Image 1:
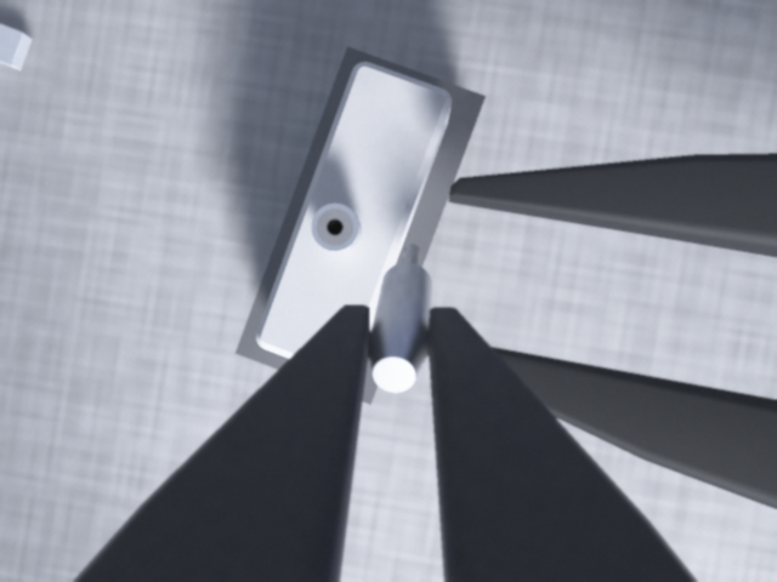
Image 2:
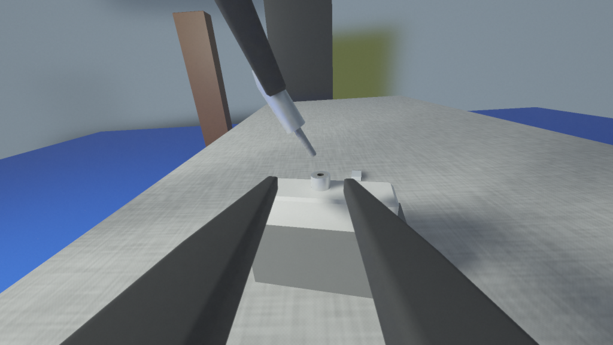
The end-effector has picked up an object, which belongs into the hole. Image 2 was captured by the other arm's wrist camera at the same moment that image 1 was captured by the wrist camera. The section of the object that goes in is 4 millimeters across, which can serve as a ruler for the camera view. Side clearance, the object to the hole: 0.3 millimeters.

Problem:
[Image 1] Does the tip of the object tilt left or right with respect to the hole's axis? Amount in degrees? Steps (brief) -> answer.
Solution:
Tip at (412, 250)
50 mm back along its center line: (394, 372)
If it were straight, that would be at (410, 234)
The difference has a component of 16.3 px left
At about 6.02 px/mm, that's 16.3 / 6.02 = 2.7 mm
Its tail end leans asin(2.7 / 50) = 3° that way, so its tip points right
Final answer: right, 3 degrees
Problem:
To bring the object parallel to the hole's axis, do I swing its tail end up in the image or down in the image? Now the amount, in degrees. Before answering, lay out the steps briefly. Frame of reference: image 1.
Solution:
Tip at (412, 250)
50 mm back along its center line: (394, 372)
If it were straight, that would be at (410, 234)
The difference has a component of 138.4 px down in the image
At about 6.01 px/mm, that's 138.4 / 6.01 = 23.0 mm
Its tail end leans asin(23.0 / 50) = 27° that way, so its tip points up in the image
Final answer: up, 27 degrees
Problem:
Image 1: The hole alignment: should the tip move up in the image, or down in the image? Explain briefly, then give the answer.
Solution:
Tip at (412, 250), hole at (334, 227)
Gap along the axis ≈ 21.6 mm
Pushed straight in, it lands at (412, 254)
Its miss has a component of 27.5 px down in the image
Scale that way ≈ 3.66 px/mm
Offset = 27.5 / 3.66 = 7.5 mm
Final answer: up
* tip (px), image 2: (313, 155)
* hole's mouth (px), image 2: (320, 174)
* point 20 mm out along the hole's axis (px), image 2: (319, 146)
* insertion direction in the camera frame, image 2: [0.06, 0.91, 0.40]
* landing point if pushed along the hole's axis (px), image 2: (315, 190)
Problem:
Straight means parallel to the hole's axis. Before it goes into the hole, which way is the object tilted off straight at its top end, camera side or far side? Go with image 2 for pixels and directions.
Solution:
Camera side
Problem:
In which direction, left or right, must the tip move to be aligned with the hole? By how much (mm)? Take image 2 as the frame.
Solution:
right, 3.6 mm
